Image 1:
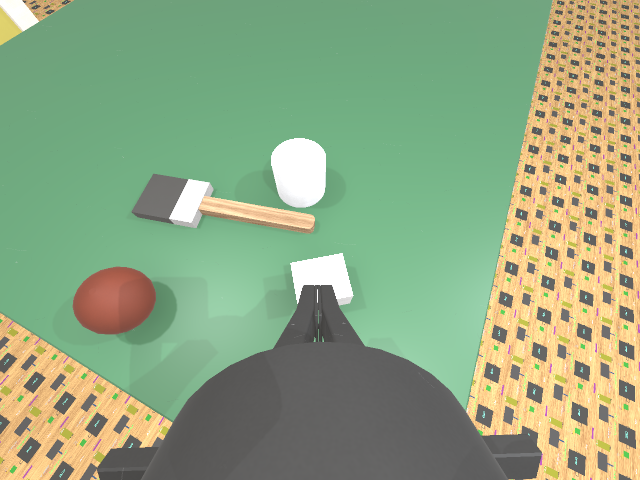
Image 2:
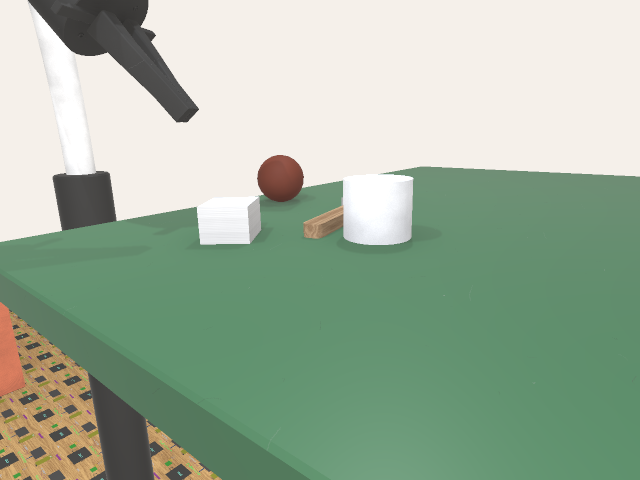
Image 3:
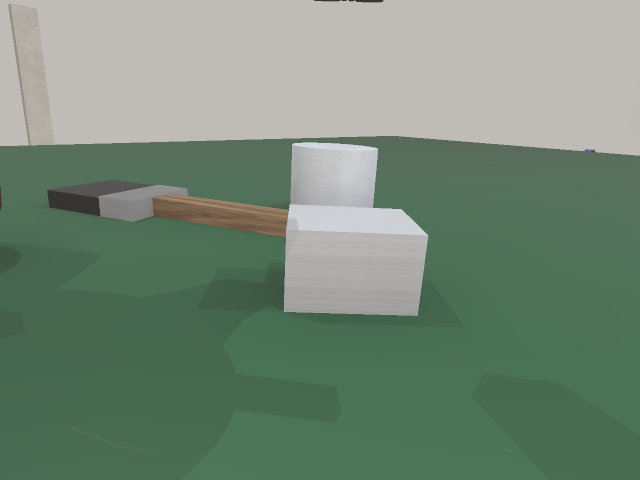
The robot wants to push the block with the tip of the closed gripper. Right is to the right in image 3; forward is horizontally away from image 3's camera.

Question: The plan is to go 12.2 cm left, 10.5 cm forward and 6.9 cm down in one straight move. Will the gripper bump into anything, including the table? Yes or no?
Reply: No
